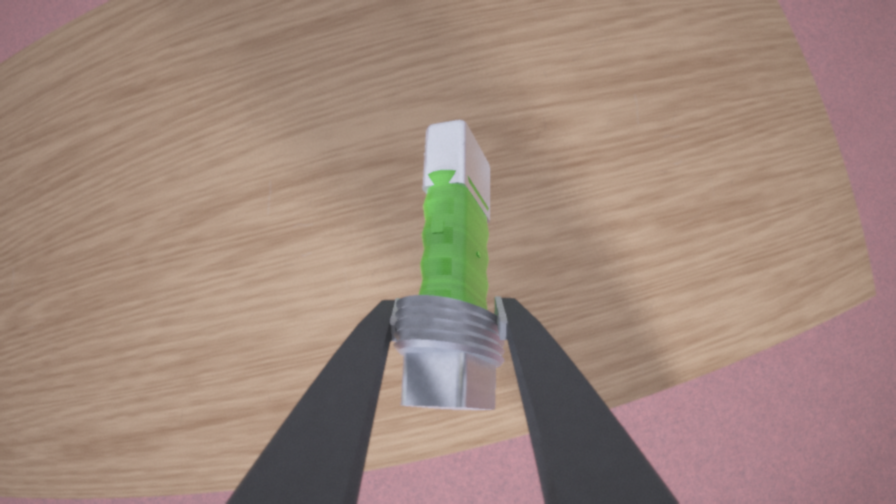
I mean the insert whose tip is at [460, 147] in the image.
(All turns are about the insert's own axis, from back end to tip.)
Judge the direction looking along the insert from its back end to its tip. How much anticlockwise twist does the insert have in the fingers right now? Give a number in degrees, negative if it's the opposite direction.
18.6
